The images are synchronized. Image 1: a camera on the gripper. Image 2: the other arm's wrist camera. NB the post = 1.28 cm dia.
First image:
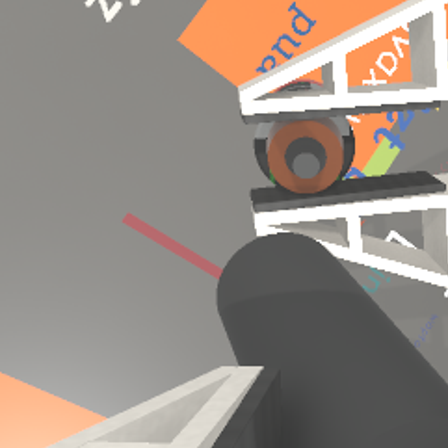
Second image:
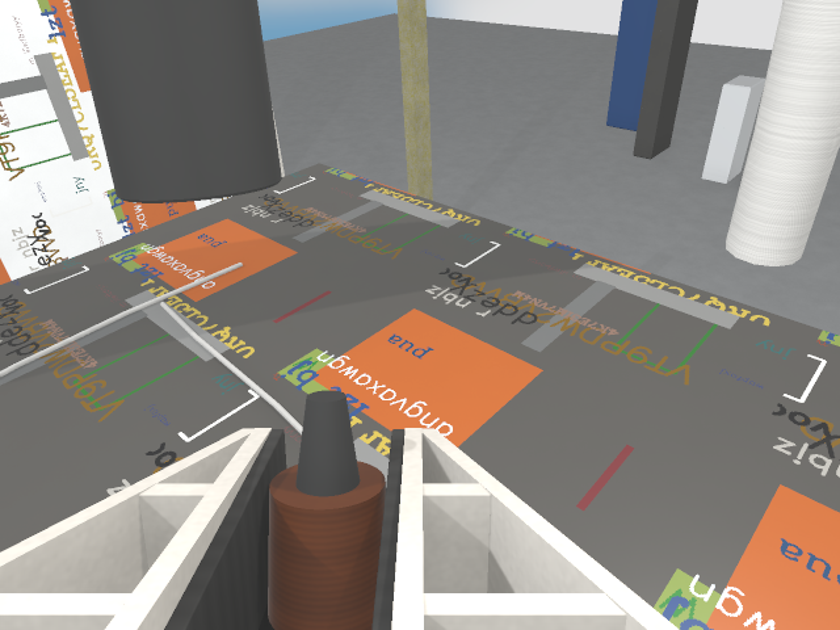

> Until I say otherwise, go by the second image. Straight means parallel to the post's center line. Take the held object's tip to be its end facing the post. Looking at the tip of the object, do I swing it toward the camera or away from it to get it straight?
Toward
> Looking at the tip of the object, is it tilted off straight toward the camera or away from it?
Away
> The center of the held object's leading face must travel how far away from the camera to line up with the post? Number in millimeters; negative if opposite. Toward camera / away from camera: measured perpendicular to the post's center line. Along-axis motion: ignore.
-7.5
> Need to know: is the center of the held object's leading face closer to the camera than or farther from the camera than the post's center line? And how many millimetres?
Farther, 7.5 mm
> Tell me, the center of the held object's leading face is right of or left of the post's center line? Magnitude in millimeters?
Left, 11.1 mm
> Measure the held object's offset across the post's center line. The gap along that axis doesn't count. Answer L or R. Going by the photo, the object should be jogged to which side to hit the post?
R
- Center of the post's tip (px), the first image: (306, 165)
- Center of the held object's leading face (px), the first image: (281, 291)
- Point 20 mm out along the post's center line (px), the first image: (307, 190)
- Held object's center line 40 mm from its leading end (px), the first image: (373, 442)
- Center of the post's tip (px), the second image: (326, 396)
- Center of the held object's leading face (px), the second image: (202, 188)
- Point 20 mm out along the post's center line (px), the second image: (321, 188)
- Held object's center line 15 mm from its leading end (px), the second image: (171, 22)
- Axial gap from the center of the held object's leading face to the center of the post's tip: 20.2 mm
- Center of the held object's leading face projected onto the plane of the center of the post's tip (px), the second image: (213, 382)
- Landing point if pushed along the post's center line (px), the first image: (284, 252)
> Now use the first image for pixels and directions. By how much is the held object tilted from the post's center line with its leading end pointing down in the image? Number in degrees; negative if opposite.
-3
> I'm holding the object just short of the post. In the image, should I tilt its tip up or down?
Down
